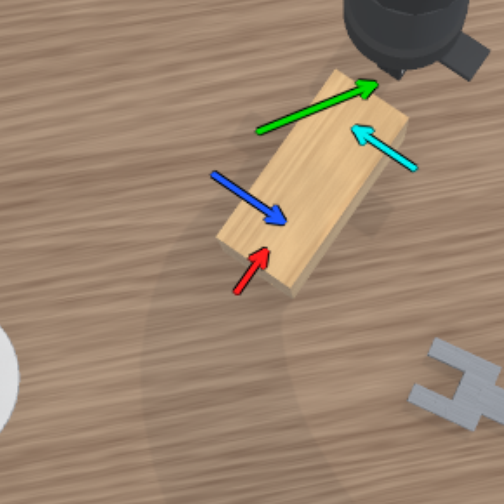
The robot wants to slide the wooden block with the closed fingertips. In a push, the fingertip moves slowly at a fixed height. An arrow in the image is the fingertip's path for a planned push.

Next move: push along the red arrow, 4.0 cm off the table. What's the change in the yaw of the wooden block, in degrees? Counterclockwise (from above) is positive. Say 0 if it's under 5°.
0
